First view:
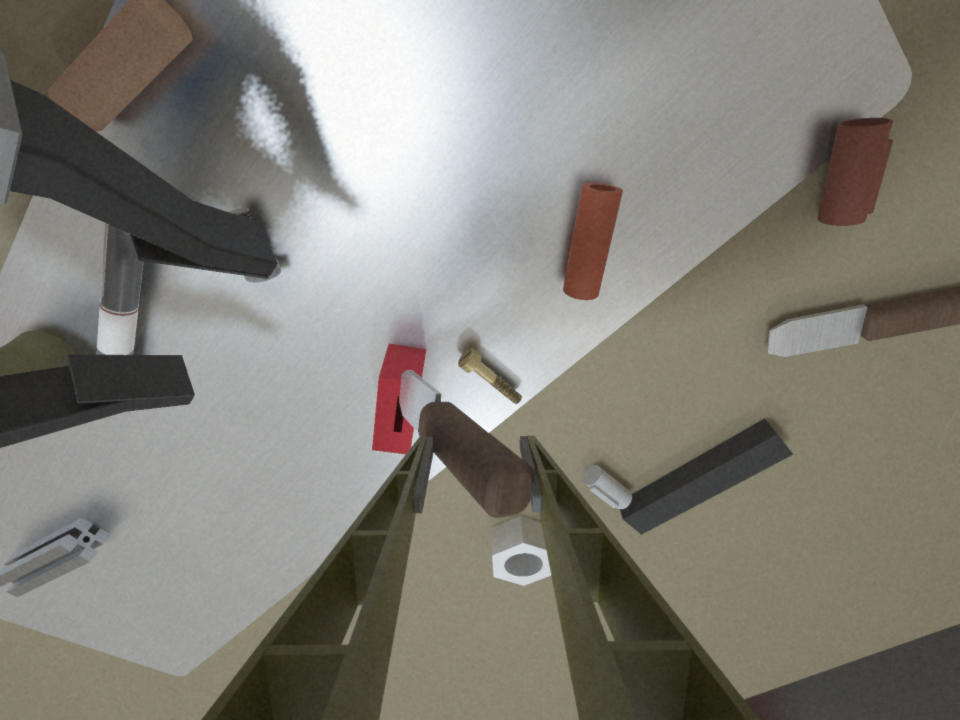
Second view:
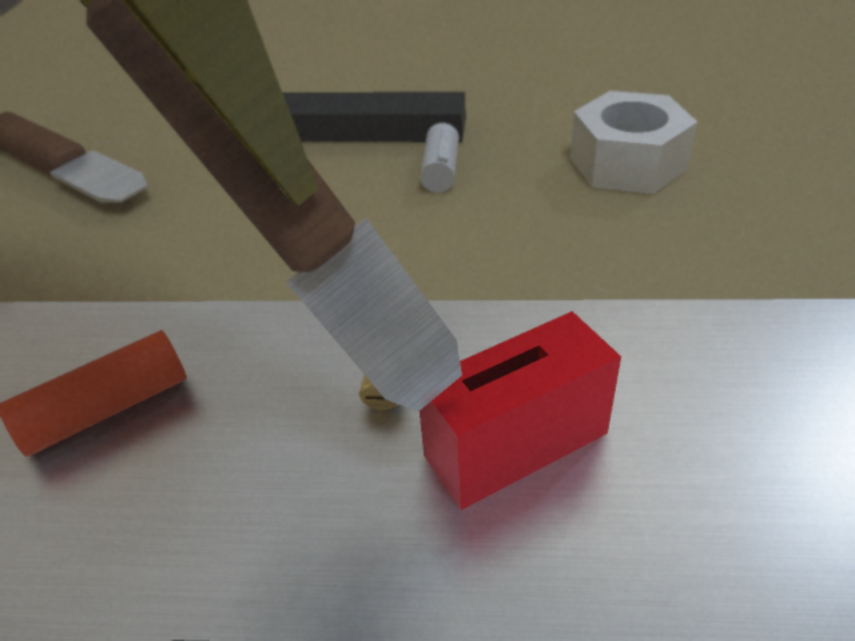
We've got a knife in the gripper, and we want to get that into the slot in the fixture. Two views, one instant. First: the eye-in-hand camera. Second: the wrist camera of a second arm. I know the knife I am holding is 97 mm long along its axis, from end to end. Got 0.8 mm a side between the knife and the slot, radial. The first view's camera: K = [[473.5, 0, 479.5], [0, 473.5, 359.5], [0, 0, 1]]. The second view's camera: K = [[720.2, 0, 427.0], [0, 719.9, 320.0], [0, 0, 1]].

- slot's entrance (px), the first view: (399, 414)
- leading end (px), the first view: (401, 387)
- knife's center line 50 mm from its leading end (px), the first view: (444, 428)
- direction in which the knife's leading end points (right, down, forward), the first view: [-0.44, -0.23, 0.87]
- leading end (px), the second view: (439, 392)
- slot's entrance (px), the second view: (505, 367)
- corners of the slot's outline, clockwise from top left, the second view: (461, 380), (539, 345), (549, 355), (470, 391)
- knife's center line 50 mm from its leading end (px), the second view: (299, 216)
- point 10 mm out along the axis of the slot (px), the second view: (506, 336)
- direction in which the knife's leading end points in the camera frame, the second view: [0.54, 0.71, 0.45]
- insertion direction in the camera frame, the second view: [0.06, 0.73, 0.68]
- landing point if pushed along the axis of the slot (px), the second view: (439, 399)
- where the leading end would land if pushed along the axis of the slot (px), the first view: (402, 383)

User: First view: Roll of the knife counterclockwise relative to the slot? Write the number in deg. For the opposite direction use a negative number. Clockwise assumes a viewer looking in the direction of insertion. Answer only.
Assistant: -1

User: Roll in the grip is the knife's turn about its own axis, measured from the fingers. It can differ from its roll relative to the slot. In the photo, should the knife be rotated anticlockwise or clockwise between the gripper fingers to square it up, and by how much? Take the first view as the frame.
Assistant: It should be rotated 8° anticlockwise between the fingers.

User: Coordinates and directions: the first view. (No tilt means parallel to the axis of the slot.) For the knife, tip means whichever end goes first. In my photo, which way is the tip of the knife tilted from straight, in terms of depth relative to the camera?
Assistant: Away from the camera

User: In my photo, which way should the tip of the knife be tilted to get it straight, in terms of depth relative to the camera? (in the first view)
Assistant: Toward the camera

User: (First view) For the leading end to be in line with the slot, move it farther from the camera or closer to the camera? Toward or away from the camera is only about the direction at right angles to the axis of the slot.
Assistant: farther

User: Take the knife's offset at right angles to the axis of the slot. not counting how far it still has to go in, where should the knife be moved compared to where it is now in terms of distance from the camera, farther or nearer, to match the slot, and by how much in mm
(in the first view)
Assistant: farther, 17.8 mm

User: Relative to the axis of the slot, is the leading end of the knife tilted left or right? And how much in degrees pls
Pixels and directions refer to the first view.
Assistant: left, 21°

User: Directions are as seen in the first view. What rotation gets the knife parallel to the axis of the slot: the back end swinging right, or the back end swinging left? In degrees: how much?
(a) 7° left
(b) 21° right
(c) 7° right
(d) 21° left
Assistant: d
